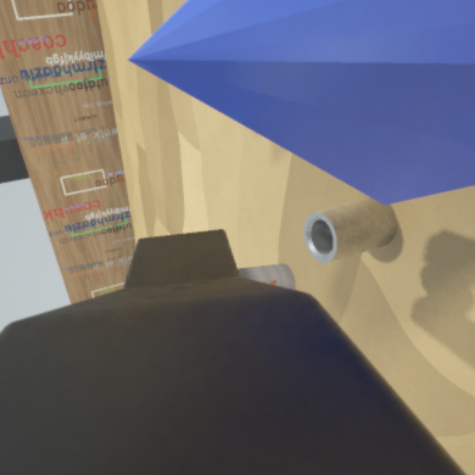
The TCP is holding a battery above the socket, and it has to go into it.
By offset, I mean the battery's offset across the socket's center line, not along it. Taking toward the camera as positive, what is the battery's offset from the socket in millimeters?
14.8 mm
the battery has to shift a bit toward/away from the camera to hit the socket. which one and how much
away, 14.8 mm
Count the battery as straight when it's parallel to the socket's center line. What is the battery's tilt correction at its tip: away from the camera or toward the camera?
The tip needs 4° toward the camera.
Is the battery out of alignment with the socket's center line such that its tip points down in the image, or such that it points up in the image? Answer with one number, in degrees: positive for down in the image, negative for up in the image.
8
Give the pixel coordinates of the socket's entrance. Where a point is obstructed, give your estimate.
(319, 238)
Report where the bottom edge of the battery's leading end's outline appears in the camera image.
(288, 300)
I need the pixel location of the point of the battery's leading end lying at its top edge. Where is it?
(282, 264)
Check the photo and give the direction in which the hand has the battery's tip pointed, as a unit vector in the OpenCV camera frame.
[0.95, -0.11, 0.30]
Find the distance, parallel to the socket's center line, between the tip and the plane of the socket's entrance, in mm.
24.4 mm
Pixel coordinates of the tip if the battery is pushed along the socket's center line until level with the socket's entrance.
(357, 260)
